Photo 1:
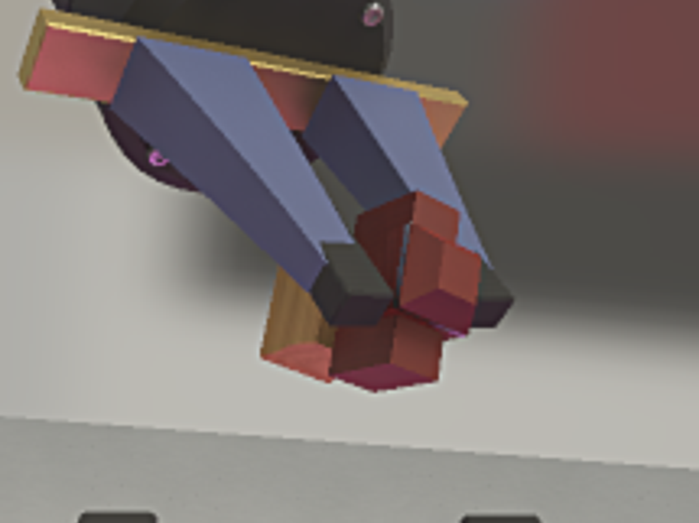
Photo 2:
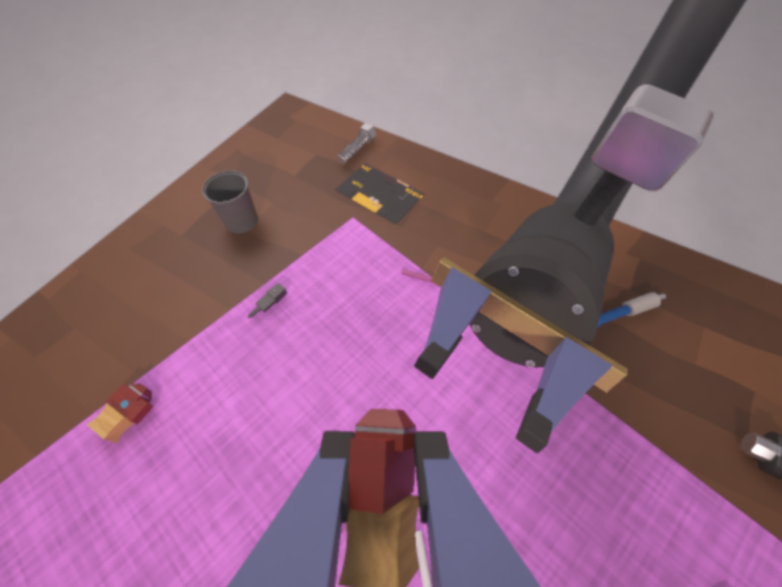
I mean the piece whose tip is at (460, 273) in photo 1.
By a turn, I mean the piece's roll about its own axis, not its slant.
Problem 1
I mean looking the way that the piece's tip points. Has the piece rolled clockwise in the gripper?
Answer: no
